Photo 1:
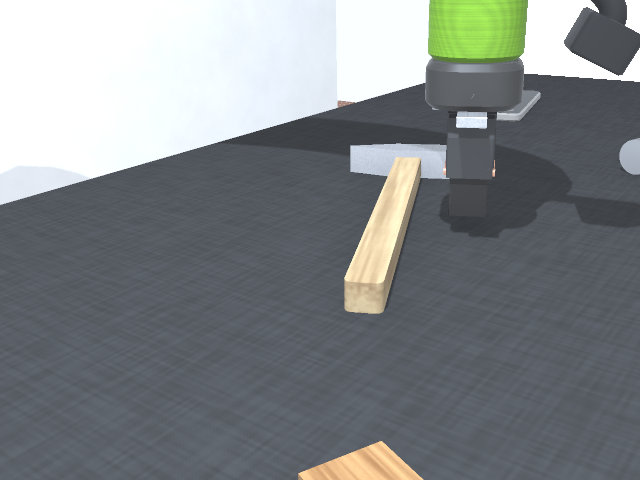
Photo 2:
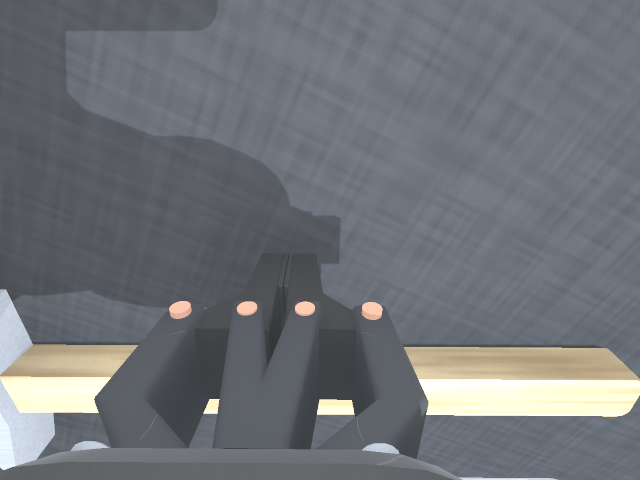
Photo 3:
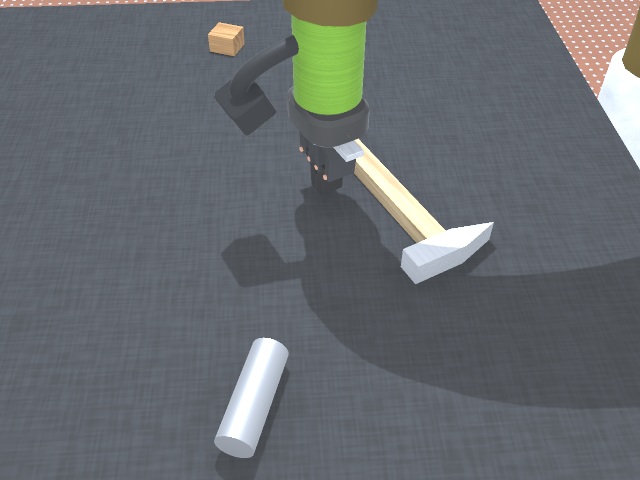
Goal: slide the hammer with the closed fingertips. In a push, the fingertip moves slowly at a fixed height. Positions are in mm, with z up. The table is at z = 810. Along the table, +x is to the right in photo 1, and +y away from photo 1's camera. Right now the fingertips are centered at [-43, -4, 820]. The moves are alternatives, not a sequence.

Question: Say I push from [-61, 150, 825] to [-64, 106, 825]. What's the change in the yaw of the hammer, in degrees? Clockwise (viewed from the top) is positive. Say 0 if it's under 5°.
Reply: 0

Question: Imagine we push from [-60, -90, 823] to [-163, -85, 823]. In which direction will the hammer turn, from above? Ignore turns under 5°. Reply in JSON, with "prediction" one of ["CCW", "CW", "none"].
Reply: {"prediction": "CW"}

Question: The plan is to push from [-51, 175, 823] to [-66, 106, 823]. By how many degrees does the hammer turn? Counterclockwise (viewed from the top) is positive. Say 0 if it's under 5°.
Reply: 0

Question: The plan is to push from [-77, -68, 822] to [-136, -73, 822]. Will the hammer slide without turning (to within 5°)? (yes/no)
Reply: no

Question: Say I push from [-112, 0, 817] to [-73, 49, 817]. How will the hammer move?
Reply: It slides, and turns counterclockwise by about 20° (seen from above).

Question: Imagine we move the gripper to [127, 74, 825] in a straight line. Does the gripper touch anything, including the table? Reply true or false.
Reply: false
